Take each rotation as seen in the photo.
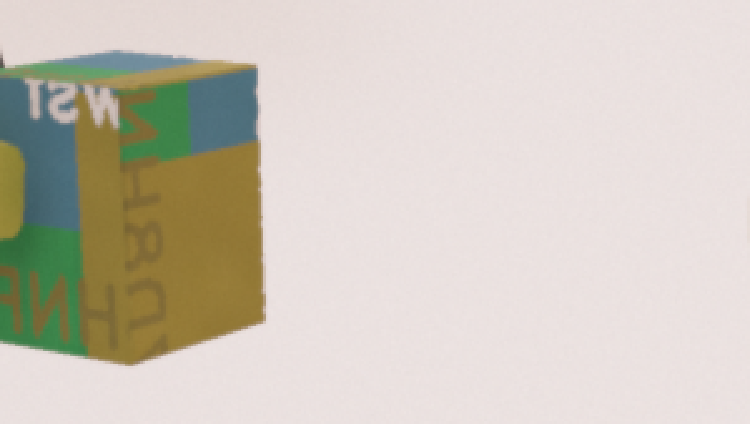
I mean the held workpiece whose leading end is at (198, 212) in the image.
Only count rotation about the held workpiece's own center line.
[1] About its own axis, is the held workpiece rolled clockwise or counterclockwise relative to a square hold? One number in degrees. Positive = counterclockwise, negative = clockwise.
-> 8
